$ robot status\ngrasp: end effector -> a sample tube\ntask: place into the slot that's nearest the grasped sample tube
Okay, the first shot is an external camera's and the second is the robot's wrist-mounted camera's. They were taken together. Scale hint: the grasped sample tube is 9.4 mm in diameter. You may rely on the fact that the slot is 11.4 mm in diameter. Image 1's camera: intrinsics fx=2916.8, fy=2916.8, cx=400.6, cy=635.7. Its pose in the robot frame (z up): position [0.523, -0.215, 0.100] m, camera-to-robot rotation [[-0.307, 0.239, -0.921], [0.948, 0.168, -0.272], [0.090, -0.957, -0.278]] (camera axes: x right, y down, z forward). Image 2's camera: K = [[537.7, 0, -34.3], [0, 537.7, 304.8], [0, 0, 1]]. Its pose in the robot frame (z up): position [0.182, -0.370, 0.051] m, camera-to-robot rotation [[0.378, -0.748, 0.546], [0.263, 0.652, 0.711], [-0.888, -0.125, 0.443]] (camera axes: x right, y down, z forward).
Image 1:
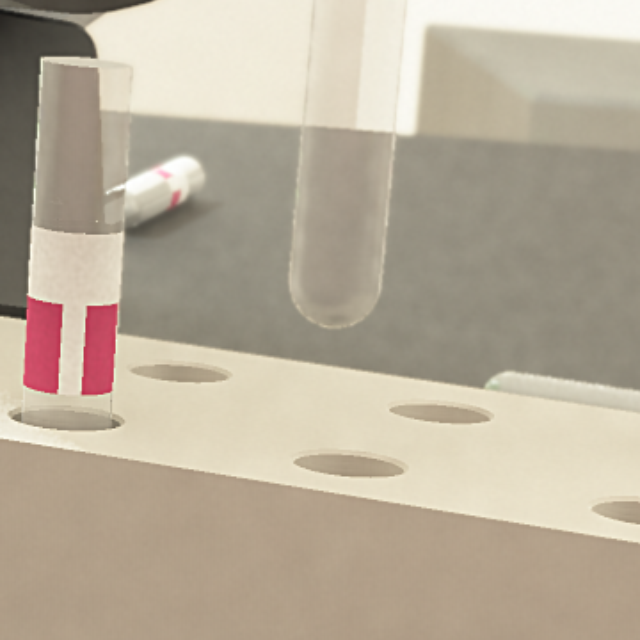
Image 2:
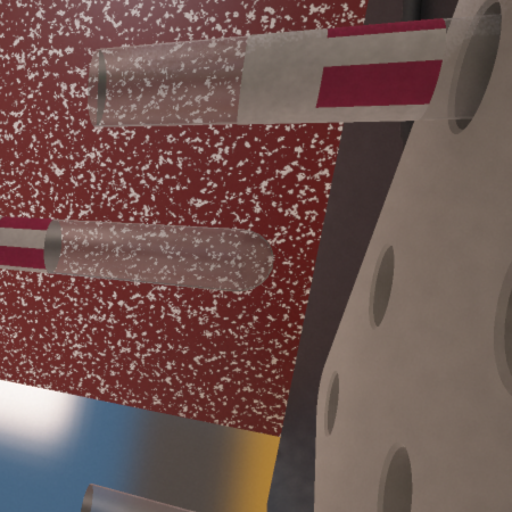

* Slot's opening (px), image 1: (349, 463)
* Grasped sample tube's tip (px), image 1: (331, 326)
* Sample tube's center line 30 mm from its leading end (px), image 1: (358, 25)
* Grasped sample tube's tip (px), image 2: (272, 263)
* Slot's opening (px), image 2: (380, 286)
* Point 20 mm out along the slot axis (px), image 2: (223, 272)
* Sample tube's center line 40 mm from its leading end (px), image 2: (17, 243)
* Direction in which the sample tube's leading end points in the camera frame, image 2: [0.89, 0.12, -0.45]
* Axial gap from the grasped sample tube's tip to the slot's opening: 13.6 mm
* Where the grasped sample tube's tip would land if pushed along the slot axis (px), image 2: (387, 272)
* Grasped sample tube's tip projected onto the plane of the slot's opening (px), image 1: (320, 457)
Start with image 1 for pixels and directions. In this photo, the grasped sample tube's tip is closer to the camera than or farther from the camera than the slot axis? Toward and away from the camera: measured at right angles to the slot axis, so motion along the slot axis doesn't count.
Farther
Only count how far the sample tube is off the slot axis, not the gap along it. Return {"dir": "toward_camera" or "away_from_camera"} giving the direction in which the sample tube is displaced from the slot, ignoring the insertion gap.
{"dir": "away_from_camera"}
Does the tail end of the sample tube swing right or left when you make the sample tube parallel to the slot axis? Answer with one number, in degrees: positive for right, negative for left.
0
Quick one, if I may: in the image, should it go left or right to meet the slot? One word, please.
right
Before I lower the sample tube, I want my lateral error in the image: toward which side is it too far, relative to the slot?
The left.
